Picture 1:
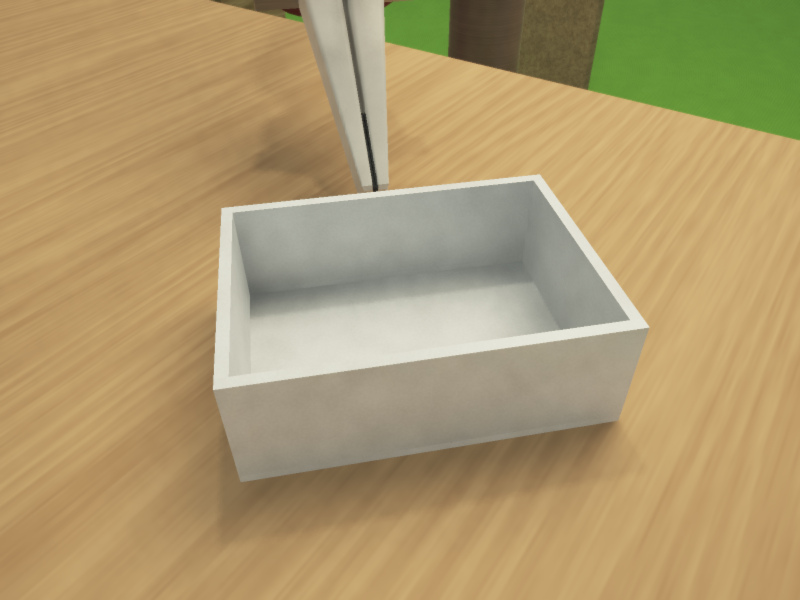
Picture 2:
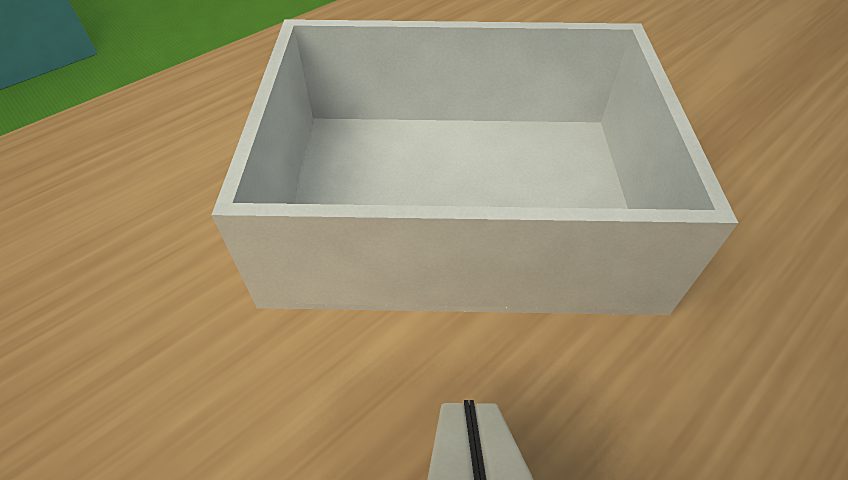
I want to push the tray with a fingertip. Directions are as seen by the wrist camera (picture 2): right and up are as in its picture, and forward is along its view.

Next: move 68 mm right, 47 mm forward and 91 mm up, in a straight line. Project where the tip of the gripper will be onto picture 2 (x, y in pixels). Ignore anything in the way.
(667, 92)

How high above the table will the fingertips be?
36 mm

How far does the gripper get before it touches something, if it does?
About 45 mm
